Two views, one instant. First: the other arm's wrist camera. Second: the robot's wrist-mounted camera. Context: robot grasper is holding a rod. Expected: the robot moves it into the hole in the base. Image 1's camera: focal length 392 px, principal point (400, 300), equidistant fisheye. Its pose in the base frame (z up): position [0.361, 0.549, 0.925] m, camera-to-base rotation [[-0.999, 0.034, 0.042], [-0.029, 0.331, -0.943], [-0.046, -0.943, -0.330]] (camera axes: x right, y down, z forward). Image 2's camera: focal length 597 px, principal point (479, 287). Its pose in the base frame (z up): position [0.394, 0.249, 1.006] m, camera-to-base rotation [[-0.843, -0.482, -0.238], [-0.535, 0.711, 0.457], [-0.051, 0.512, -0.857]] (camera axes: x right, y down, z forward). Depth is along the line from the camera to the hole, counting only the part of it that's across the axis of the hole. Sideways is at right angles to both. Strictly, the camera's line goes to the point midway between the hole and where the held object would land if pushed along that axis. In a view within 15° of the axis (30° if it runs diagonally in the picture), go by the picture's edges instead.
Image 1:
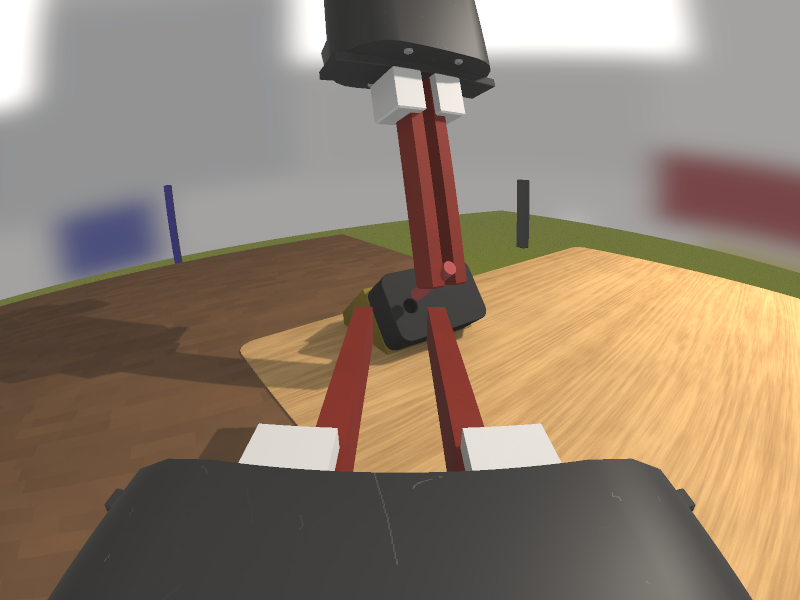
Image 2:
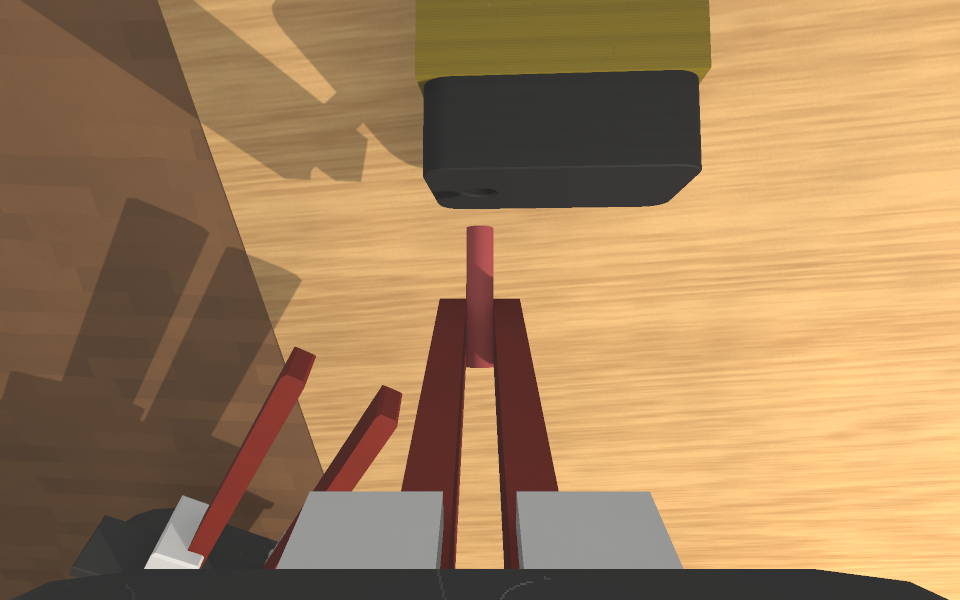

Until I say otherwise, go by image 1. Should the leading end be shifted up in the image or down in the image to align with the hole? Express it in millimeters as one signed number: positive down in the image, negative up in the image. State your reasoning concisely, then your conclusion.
Leading end at (416, 294), hole at (410, 305)
Gap along the axis ≈ 11.4 mm
Pushed straight in, it lands at (408, 300)
Its miss has a component of 5.1 px up in the image
Scale that way ≈ 1.54 px/mm
Offset = 5.1 / 1.54 = 3.3 mm
Answer: +3.3
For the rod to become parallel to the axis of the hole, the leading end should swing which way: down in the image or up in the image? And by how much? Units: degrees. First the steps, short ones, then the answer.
Leading end at (416, 294)
30 mm back along its center line: (440, 275)
If it were straight, that would be at (440, 275)
The difference has a component of 0.0 px down in the image
At about 1.77 px/mm, that's 0.0 / 1.77 = 0.0 mm
Its back end leans asin(0.0 / 30) = 0° that way
Answer: 0°
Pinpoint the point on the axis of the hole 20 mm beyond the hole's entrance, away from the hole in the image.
(425, 294)
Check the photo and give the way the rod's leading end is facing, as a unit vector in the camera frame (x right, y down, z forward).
[-0.41, 0.35, 0.84]
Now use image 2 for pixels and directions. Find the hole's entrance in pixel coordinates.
(480, 192)
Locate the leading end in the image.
(479, 228)
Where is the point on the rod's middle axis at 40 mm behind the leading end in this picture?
(479, 365)
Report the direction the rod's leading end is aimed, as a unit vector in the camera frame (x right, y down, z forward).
[0.00, -1.00, 0.09]
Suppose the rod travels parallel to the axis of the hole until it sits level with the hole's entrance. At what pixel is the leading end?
(479, 189)
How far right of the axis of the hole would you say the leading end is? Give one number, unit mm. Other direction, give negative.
-0.1
